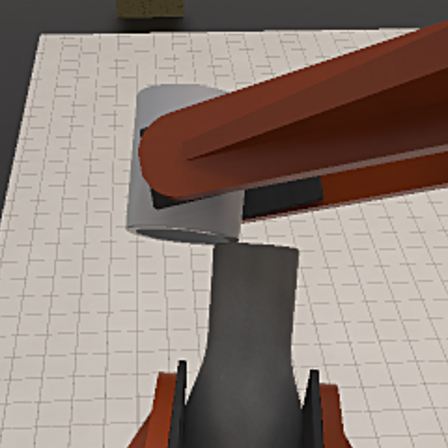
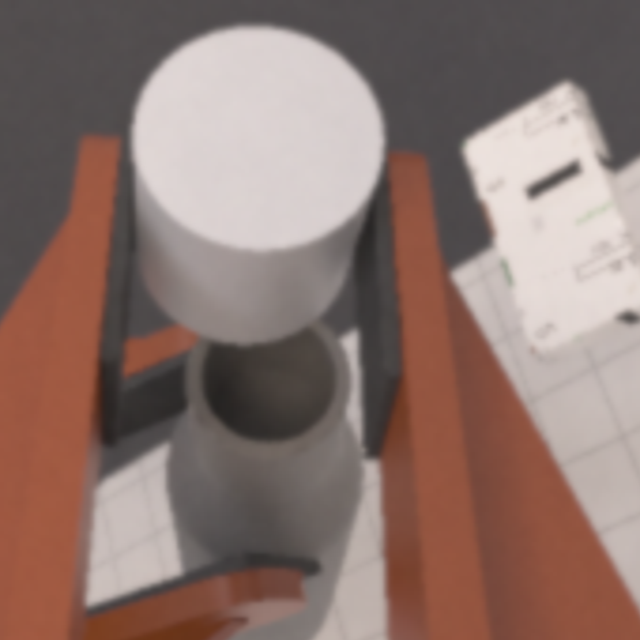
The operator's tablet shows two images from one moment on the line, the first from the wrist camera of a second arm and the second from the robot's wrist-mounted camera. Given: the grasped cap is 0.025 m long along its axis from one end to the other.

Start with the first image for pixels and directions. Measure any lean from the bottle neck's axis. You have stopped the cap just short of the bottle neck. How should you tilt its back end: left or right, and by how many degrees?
Left, 2°

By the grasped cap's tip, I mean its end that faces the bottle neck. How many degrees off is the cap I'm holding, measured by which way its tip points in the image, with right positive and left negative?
-2°

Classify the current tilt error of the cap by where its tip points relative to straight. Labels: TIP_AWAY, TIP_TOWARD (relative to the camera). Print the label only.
TIP_TOWARD

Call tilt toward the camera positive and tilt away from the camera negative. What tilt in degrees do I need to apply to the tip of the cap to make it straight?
-3°
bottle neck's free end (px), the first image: (256, 246)
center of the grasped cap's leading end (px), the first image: (182, 236)
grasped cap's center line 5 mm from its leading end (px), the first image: (185, 210)
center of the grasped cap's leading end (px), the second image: (242, 244)
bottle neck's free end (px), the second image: (268, 377)
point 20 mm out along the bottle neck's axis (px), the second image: (271, 301)
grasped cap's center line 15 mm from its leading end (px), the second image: (251, 181)
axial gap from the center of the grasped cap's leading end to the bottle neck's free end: 0.9 mm
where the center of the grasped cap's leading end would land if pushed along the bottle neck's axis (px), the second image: (242, 247)
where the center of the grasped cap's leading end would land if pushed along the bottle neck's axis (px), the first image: (182, 241)
